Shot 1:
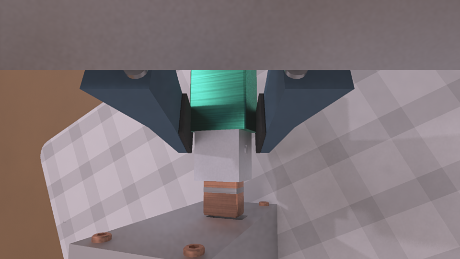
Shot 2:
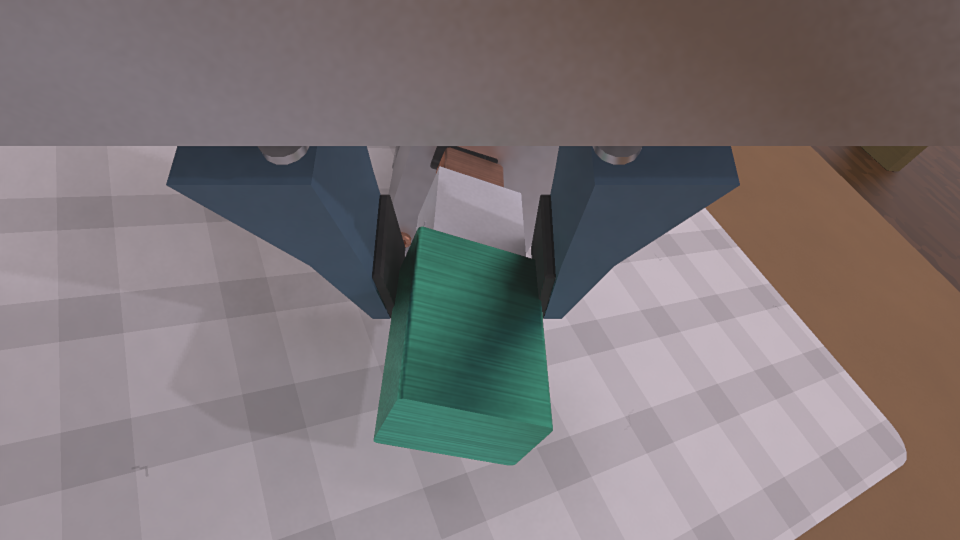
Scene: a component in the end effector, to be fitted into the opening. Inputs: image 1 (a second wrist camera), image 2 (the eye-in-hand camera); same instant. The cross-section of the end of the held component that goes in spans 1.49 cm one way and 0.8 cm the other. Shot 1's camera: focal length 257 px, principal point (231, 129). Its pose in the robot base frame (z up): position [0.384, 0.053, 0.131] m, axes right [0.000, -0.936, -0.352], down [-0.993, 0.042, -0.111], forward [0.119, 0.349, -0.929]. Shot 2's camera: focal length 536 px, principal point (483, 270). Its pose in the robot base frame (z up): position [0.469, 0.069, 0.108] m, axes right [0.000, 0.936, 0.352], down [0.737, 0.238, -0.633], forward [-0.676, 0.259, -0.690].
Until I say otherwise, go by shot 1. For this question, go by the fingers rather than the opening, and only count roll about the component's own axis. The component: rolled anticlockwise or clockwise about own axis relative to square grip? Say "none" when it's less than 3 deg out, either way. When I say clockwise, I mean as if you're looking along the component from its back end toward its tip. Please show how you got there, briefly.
Across its tip, its midline runs from (208, 213) to (240, 215)
Square in the fingers, that would run from (206, 214) to (241, 214)
So it's rolled about 22° clockwise
Final answer: Clockwise
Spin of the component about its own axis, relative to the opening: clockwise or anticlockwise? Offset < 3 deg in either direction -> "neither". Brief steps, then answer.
Across its tip, its midline runs from (208, 213) to (240, 215)
Matched to the opening, that would run from (207, 213) to (240, 215)
So it's rolled about 2° clockwise
Final answer: neither
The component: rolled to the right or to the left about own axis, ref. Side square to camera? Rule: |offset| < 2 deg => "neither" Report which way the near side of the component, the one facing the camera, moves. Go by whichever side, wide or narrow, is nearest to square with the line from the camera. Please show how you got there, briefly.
Across its tip, its midline runs from (208, 213) to (240, 215)
Square to the camera, that would run from (206, 214) to (241, 214)
So it's rolled about 24° to the left
Final answer: Left
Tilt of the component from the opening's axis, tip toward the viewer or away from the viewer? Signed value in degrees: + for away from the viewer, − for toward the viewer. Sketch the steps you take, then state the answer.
If it were straight, the component would be seen about 79° from end-on
It's seen about 79° from end-on
Its back end leans 79 - 79 = 0°
Final answer: 0
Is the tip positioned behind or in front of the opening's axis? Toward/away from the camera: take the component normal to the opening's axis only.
Behind
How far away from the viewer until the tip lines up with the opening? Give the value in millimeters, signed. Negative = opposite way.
-1.0
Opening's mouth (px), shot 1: (227, 216)
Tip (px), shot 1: (223, 214)
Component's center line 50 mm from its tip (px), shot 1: (224, 93)
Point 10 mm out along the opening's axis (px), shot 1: (227, 190)
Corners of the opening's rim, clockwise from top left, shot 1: (205, 216), (214, 212), (248, 215), (241, 220)
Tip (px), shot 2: (469, 168)
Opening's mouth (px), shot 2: (463, 163)
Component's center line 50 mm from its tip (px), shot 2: (464, 335)
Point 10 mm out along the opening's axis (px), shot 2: (462, 189)
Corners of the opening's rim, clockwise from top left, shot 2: (439, 140), (499, 159), (486, 184), (429, 167)
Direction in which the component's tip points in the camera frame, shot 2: [0.00, -0.74, 0.68]
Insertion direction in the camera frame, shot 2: [0.00, -0.74, 0.68]
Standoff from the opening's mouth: 0.5 mm
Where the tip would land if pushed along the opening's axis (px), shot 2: (469, 166)
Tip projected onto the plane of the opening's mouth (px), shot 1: (223, 215)
